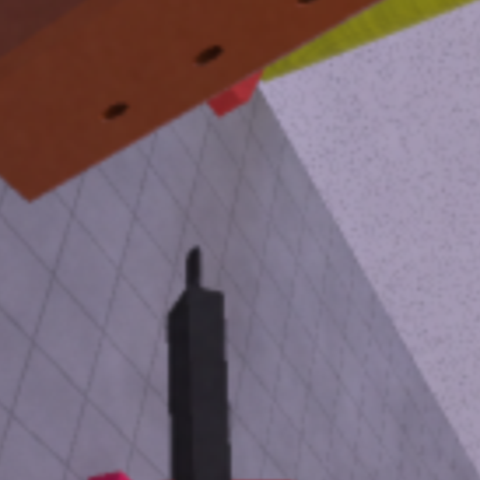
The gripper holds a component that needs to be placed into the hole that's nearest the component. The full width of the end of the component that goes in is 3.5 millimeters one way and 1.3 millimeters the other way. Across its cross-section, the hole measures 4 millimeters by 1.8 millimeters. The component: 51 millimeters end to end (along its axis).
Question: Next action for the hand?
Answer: Swing the component's rear end 7° nearer to the camera, pivoting on its leading end. Turn it 33° clockwise, as seen from its rear end. Move the component 2.7 mm to the right and 2.4 mm nearer to the camera. Then guide it straight in.
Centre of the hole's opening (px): [208, 56]
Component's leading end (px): [193, 252]
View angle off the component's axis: 55°
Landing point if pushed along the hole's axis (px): [187, 73]
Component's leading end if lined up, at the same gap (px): [216, 237]
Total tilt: 7°
